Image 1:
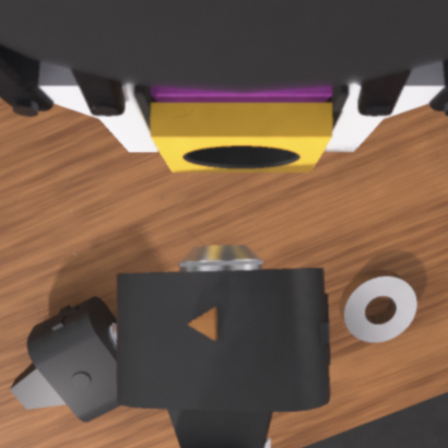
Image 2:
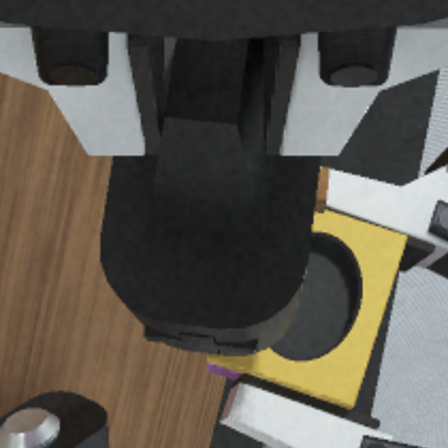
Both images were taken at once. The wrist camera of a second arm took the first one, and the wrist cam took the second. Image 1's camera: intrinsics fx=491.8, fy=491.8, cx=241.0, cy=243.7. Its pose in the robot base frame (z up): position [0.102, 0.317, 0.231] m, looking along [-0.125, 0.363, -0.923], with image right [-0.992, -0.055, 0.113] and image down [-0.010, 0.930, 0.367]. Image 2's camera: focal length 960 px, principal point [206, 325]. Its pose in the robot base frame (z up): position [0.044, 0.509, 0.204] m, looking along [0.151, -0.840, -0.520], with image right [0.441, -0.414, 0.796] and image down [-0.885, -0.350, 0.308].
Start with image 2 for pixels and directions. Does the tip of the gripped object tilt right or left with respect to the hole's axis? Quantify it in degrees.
Right, 2.2°
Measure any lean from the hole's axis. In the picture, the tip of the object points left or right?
right
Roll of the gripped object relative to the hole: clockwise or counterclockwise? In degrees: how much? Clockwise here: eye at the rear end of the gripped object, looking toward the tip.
Counterclockwise, 11.1°
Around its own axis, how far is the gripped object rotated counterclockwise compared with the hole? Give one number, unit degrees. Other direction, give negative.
11.1
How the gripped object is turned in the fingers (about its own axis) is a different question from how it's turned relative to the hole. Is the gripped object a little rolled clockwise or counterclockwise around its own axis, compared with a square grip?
Clockwise
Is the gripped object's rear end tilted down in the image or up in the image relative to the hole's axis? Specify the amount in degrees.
Down, 1.0°
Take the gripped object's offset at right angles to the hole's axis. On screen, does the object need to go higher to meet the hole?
No
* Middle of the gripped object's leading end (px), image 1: [220, 246]
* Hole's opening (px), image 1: [241, 158]
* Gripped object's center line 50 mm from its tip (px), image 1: [225, 435]
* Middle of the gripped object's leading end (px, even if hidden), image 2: [229, 213]
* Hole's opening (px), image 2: [308, 295]
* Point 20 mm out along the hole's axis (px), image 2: [317, 272]
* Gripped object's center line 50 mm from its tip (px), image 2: [214, 110]
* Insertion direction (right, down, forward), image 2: [0.02, 0.18, 0.98]
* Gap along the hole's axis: 19.2 mm
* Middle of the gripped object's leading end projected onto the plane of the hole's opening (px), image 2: [229, 241]
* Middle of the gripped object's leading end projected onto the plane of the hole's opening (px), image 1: [220, 175]
